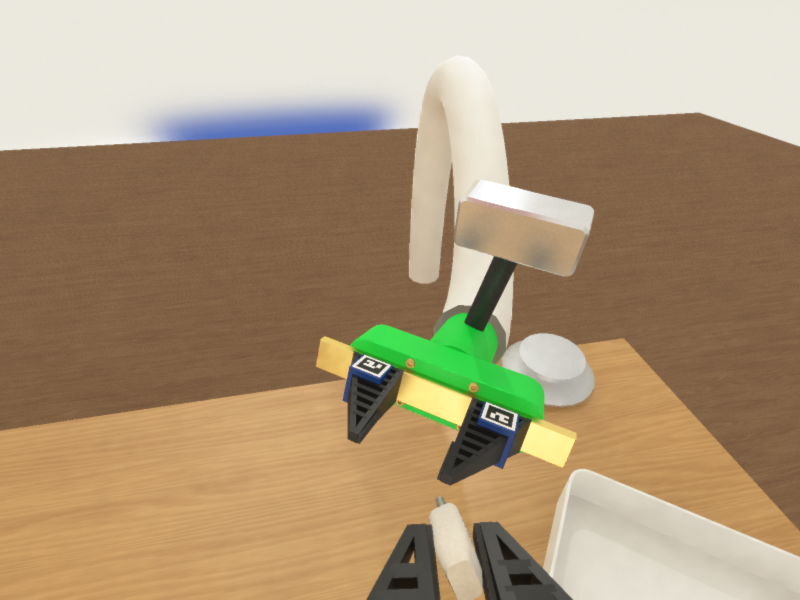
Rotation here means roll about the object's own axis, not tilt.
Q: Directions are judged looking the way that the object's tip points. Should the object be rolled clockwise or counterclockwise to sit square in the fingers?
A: clockwise
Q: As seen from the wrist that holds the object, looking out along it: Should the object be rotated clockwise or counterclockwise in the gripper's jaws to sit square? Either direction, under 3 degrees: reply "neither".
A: clockwise
